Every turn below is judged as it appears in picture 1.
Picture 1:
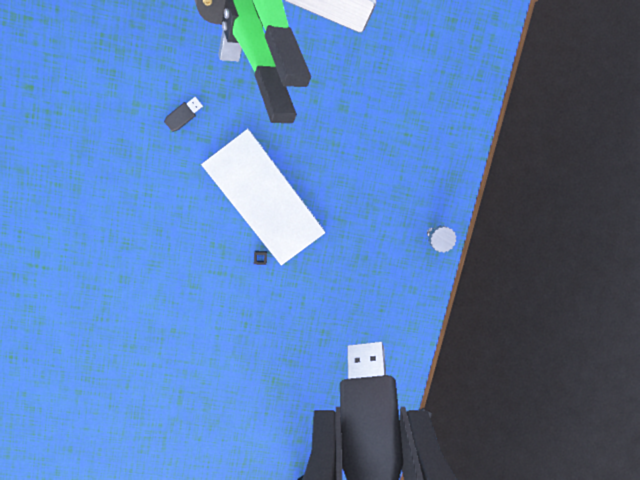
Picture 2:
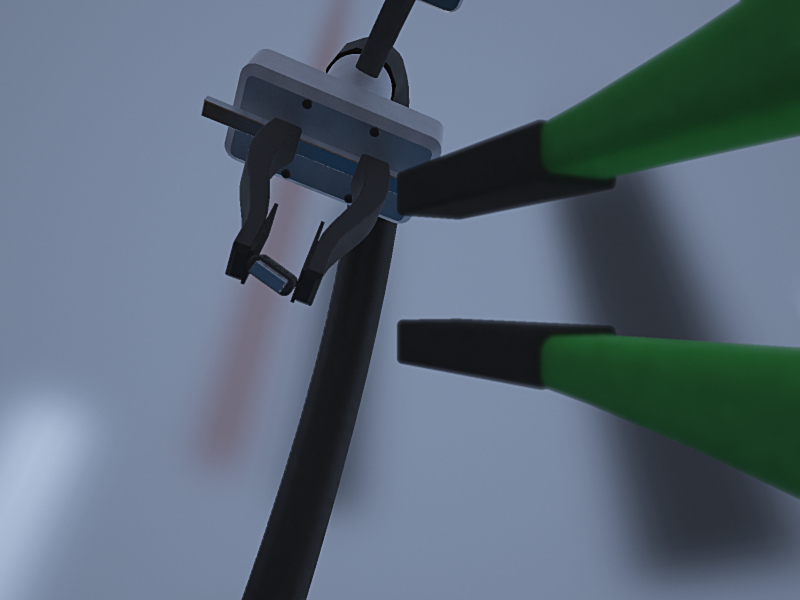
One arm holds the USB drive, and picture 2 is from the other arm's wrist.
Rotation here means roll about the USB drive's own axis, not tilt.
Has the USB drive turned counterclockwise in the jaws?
Yes
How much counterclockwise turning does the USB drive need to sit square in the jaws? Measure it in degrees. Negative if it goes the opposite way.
-15
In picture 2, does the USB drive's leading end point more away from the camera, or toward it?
Toward
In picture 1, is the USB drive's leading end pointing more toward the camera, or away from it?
Away
